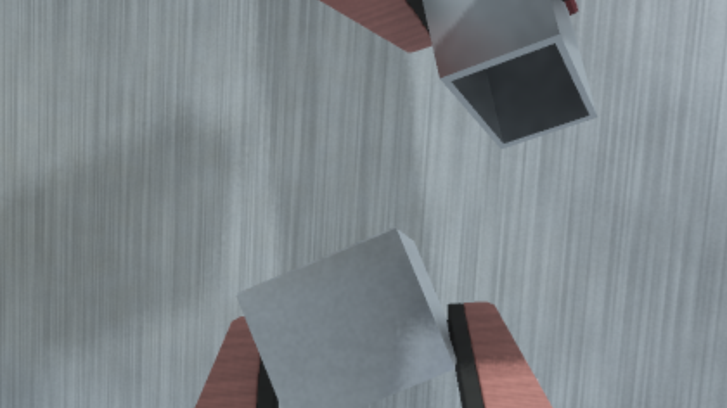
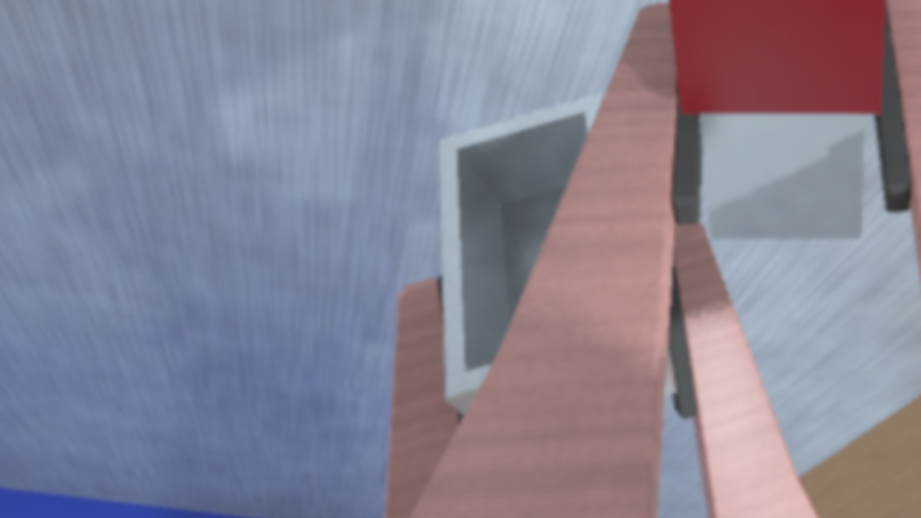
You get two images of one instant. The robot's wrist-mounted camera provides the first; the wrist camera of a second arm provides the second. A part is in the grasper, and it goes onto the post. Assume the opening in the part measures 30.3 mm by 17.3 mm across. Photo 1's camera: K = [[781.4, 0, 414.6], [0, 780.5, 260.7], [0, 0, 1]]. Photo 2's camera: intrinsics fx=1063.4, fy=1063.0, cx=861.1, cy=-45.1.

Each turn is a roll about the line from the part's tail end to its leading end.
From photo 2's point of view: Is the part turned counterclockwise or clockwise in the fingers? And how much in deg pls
Clockwise, 8 degrees
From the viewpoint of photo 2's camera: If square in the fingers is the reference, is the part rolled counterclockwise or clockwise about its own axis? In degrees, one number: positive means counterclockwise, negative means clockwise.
-8
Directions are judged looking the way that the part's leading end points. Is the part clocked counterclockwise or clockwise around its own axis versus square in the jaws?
Counterclockwise
